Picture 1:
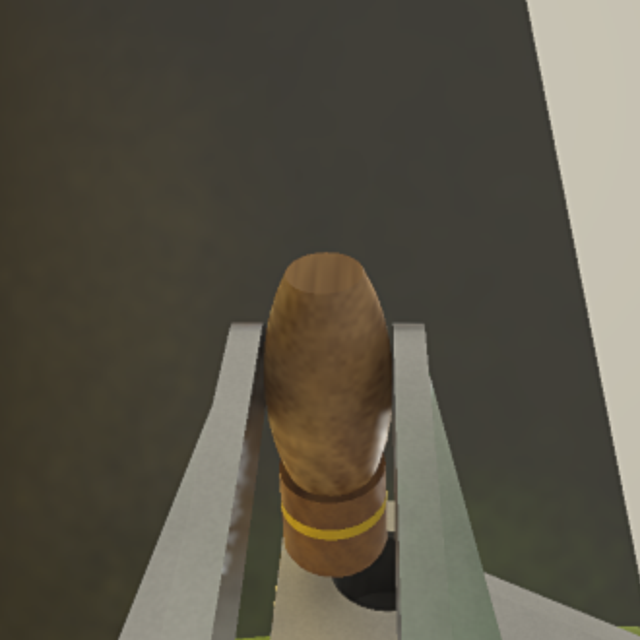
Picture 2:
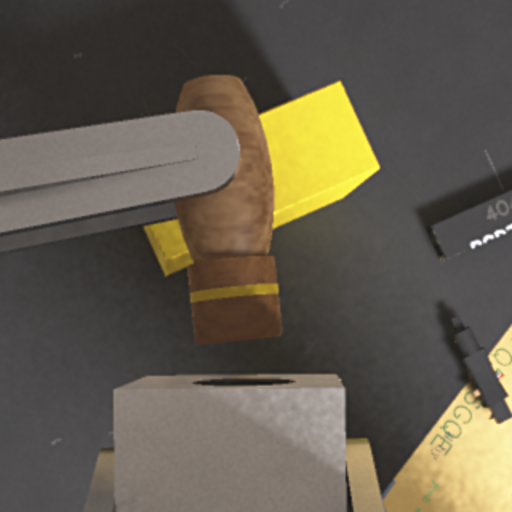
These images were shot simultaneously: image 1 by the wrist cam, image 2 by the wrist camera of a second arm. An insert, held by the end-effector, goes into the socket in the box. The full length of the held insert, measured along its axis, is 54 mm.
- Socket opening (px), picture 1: (387, 569)
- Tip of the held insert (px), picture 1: (335, 538)
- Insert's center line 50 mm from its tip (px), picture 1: (325, 293)
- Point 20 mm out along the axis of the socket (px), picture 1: (387, 473)
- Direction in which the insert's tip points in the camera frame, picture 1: [0.02, 0.93, 0.37]
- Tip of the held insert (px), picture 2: (239, 340)
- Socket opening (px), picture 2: (244, 381)
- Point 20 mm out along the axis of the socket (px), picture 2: (242, 279)
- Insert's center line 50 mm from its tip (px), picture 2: (214, 102)
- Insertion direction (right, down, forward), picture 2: [0.01, 1.00, -0.04]
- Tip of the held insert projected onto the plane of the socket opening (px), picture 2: (239, 378)
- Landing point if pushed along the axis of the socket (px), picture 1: (335, 575)
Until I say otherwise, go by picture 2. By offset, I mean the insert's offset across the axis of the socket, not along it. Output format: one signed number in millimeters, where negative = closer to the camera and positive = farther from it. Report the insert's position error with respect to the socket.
9.2
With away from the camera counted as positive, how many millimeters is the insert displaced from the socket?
9.2 mm
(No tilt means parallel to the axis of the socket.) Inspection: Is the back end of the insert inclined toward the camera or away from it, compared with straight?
The back end is inclined 1.6° away from the camera.
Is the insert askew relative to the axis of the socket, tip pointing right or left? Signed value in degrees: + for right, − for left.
5.3
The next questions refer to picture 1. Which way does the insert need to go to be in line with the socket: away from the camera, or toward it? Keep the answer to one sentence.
It needs to go away from the camera.
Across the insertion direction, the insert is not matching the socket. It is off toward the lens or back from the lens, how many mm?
Toward the lens, 1.4 mm.
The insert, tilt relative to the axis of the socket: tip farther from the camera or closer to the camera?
Farther
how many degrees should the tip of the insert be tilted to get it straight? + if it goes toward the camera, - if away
+5.4°
